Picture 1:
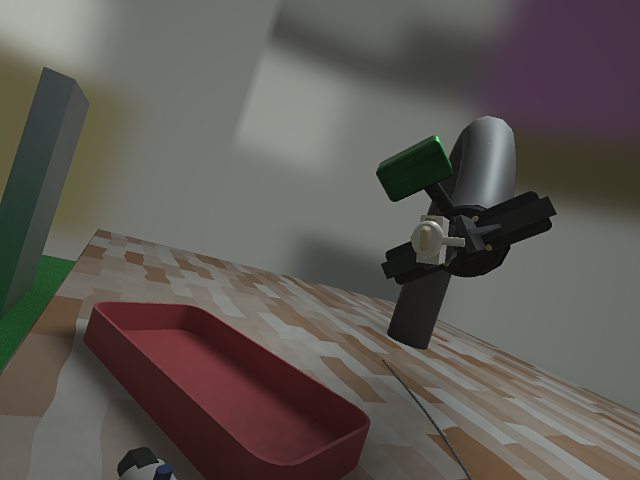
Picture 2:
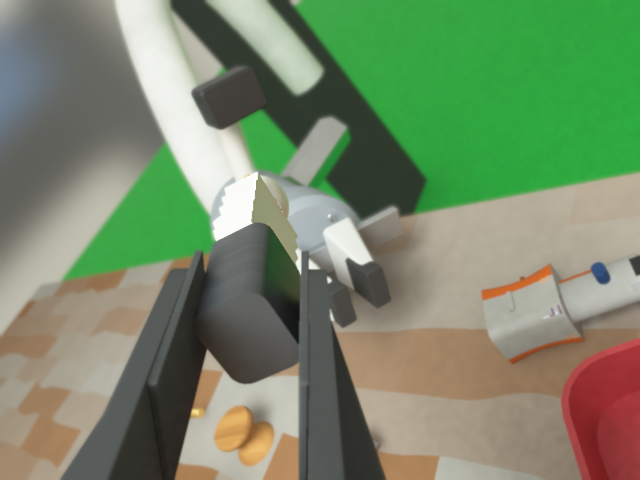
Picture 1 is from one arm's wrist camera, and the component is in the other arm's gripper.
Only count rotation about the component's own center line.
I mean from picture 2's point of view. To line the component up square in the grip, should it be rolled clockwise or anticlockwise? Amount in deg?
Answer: clockwise, 28.6°
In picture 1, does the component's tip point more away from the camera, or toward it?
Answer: toward
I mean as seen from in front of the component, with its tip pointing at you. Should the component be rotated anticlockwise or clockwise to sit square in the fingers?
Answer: anticlockwise
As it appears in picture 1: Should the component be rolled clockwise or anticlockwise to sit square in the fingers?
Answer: anticlockwise
